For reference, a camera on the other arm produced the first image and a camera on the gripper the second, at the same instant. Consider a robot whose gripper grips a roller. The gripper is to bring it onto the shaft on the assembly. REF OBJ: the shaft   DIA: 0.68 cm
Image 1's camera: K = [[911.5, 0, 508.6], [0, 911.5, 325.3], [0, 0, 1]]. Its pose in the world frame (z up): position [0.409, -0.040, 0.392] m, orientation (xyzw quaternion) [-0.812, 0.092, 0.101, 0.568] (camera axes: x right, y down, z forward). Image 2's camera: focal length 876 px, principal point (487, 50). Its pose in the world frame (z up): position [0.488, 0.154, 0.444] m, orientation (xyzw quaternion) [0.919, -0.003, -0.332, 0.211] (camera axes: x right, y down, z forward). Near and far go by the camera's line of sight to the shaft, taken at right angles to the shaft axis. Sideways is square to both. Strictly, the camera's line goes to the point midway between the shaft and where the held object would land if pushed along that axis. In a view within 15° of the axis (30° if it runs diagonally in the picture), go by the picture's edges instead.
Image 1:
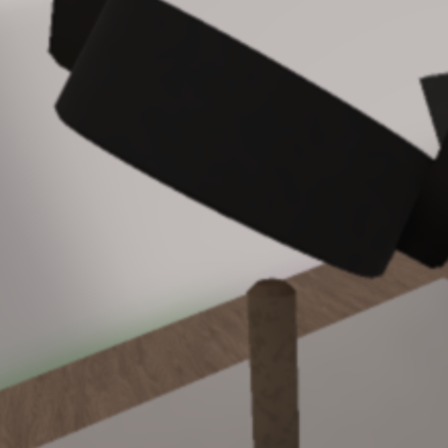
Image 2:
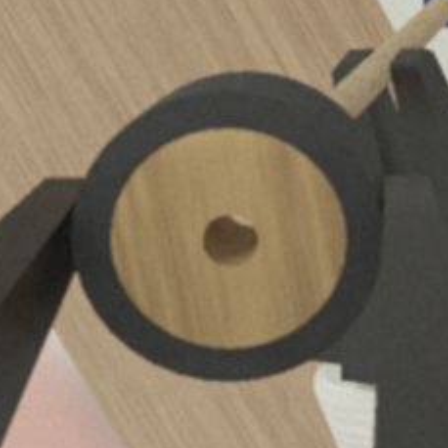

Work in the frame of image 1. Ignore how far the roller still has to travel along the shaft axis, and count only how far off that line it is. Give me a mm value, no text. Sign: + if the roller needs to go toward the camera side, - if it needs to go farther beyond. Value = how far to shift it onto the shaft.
-3.7
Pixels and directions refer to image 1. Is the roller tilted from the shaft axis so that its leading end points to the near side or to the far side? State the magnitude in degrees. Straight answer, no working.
near side, 7 deg
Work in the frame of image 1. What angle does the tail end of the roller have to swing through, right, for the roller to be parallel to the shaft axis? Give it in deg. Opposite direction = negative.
-29
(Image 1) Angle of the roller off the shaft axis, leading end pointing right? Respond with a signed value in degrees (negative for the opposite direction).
-29
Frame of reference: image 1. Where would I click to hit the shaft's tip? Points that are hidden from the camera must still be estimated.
(271, 282)
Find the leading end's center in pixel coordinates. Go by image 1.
(226, 199)
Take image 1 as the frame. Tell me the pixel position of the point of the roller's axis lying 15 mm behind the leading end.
(279, 98)
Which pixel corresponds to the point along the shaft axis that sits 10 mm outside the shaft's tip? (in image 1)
(268, 212)
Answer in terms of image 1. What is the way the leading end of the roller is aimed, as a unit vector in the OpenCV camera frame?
[-0.48, 0.88, 0.06]
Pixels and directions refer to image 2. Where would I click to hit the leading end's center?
(250, 202)
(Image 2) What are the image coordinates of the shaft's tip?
(304, 141)
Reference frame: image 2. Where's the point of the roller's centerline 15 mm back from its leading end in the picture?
(233, 234)
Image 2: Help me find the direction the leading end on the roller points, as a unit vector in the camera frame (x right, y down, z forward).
[-0.09, -0.16, 0.98]
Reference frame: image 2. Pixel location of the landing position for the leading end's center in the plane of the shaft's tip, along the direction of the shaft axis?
(289, 163)
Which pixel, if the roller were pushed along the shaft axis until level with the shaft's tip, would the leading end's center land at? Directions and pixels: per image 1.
(231, 291)
